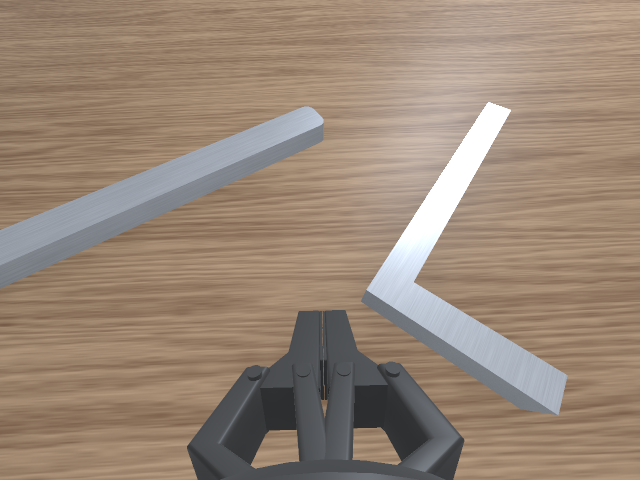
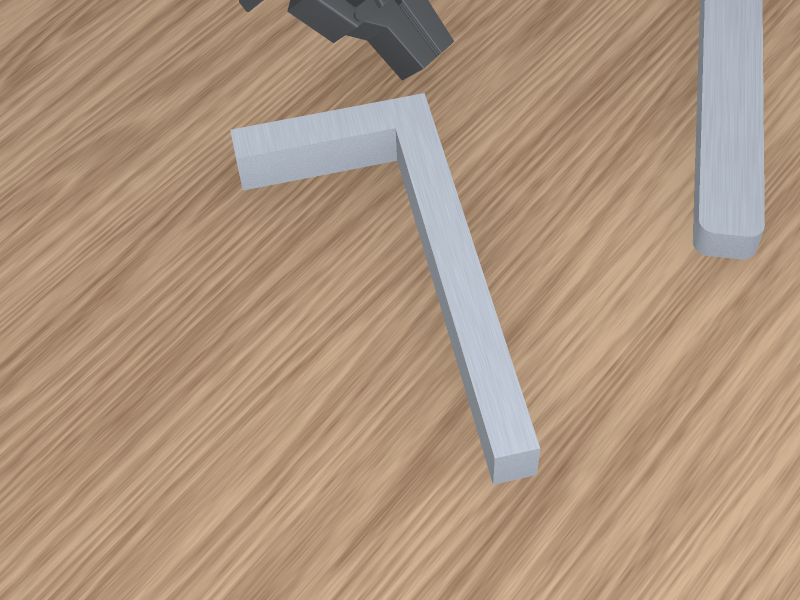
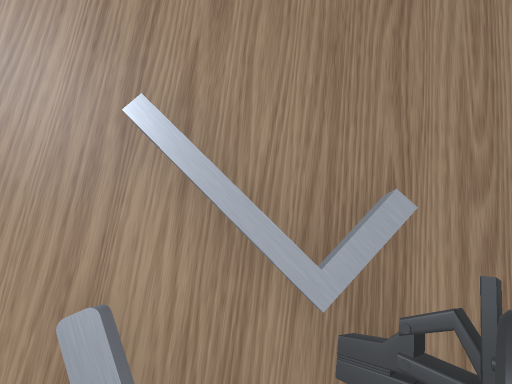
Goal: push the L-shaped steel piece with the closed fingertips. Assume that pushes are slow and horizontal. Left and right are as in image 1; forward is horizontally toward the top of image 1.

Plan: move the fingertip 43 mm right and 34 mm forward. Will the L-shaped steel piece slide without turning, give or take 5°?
Yes.

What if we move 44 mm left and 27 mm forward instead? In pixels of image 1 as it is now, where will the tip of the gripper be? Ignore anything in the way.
[233, 273]

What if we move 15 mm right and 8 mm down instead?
[353, 331]

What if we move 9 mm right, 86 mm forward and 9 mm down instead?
[335, 190]
